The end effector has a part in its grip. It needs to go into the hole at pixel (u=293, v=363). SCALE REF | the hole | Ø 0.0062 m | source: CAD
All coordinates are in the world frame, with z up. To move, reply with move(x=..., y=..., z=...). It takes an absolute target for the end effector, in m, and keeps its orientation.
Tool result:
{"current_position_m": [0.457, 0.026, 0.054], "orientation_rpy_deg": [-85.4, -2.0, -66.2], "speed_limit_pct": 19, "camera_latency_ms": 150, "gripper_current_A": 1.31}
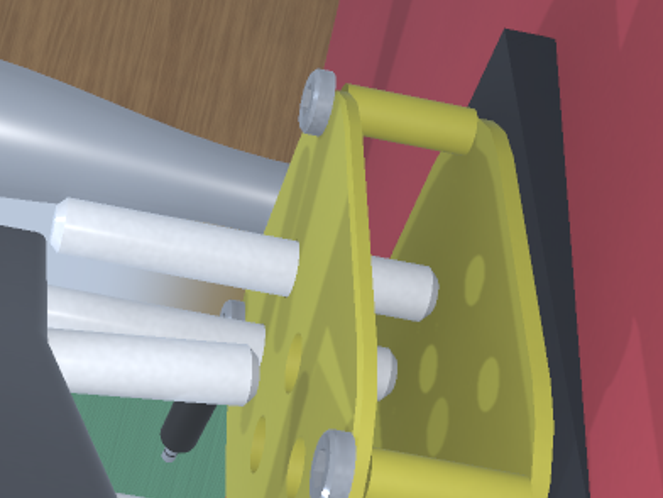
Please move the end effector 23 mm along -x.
move(x=0.434, y=0.026, z=0.054)
